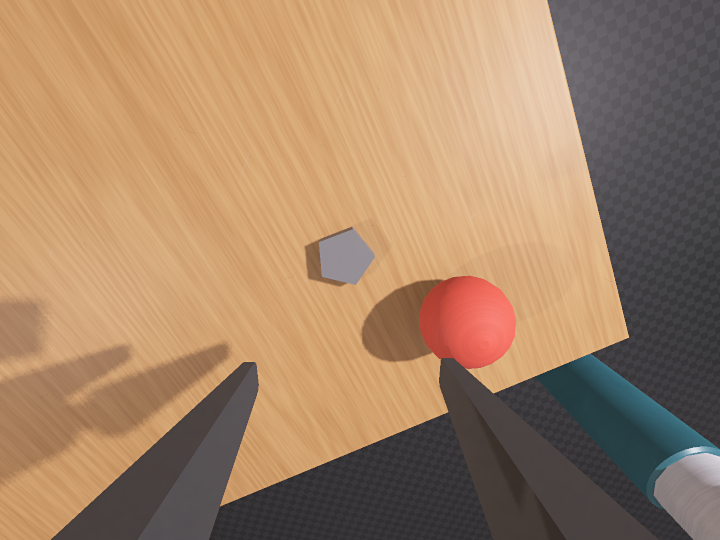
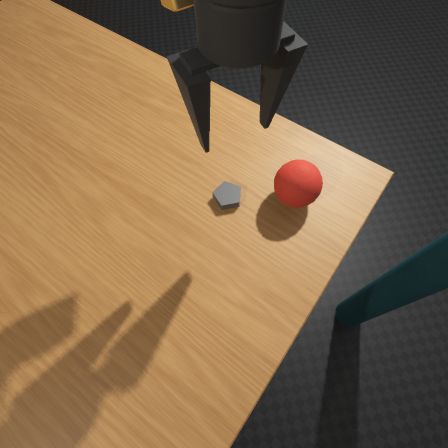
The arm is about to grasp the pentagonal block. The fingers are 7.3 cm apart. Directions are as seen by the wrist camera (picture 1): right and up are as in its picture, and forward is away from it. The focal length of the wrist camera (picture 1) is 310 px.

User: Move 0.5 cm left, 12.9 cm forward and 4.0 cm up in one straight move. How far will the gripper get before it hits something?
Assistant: All the way
